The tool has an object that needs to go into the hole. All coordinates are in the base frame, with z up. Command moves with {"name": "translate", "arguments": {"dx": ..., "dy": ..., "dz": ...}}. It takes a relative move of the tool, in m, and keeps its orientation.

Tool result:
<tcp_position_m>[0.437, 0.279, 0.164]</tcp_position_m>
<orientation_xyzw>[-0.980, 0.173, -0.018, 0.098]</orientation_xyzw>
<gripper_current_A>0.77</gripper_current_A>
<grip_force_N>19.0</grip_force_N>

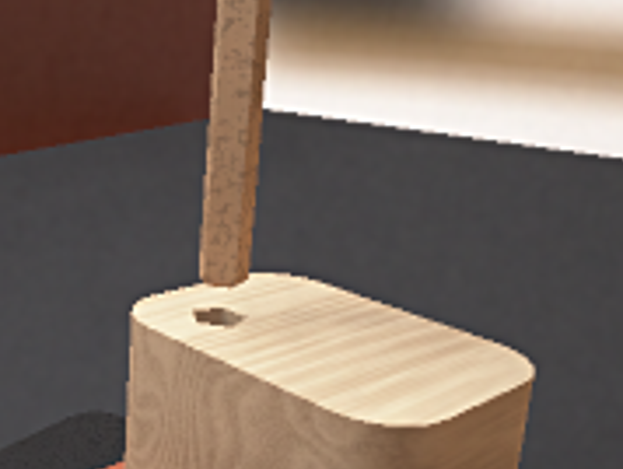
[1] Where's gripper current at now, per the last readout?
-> 0.77 A

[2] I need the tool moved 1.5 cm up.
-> {"name": "translate", "arguments": {"dx": 0.000, "dy": 0.000, "dz": 0.015}}
